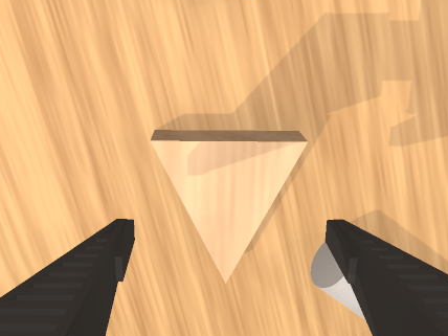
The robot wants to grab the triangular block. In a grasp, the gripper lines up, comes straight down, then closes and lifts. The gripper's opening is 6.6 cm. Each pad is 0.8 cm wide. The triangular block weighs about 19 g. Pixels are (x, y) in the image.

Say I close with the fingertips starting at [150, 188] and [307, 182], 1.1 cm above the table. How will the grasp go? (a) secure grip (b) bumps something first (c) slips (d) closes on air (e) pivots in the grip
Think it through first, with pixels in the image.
Way in: clear.
The fingers overlap it by 0.4 cm from their tips.
Width at the pads: 4.6 cm
Once gripped, the pads press on it about 25° from head-on.
Weight: about 19 g
Center of mass: [226, 183], 0.1 cm horizontally from the middle of where it's gripped
The pads can hold that.
Answer: a
